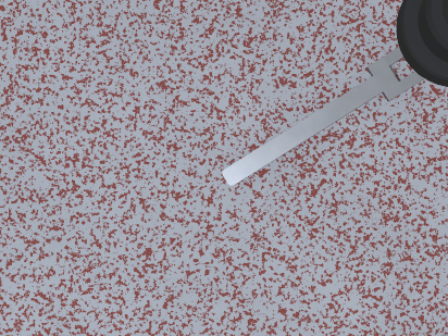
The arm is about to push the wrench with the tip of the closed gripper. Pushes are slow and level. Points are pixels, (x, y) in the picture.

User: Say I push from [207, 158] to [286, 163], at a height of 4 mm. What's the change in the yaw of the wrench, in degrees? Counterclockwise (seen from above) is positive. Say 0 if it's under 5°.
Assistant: 19
